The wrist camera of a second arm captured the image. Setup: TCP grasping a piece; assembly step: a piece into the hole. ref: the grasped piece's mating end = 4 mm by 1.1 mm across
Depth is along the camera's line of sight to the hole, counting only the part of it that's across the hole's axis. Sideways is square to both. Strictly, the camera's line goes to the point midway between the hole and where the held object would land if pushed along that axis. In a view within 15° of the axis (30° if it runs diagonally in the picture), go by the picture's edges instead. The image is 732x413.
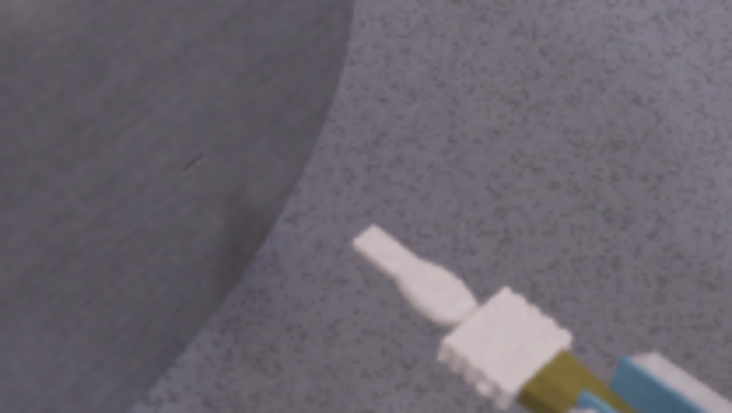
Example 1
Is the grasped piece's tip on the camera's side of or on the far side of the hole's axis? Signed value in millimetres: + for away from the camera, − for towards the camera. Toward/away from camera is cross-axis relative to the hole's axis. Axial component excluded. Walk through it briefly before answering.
Tip at (362, 235), hole at (194, 162)
Gap along the axis ≈ 28.3 mm
Pushed straight in, it lands at (197, 114)
Its miss has a component of 25.6 px towards the camera
Scale that way ≈ 3.22 px/mm
Offset = 25.6 / 3.22 = 8.0 mm
Final answer: -8.0

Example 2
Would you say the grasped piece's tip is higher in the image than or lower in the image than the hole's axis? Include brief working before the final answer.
Tip at (362, 235), hole at (194, 162)
Gap along the axis ≈ 28.3 mm
Pushed straight in, it lands at (197, 114)
Its miss has a component of 40.8 px up in the image
Scale that way ≈ 7.35 px/mm
Offset = 40.8 / 7.35 = 5.6 mm
Final answer: higher

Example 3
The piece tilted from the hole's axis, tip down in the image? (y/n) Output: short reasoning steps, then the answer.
Tip at (362, 235)
20 mm back along its center line: (490, 335)
If it were straight, that would be at (494, 332)
The difference has a component of 4.9 px down in the image
At about 8.42 px/mm, that's 4.9 / 8.42 = 0.6 mm
Its rear end leans asin(0.6 / 20) = 2° that way, so its tip points up in the image
Final answer: no
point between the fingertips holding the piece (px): (588, 411)
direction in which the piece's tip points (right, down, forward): [-0.65, -0.51, 0.56]
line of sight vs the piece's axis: 70 degrees
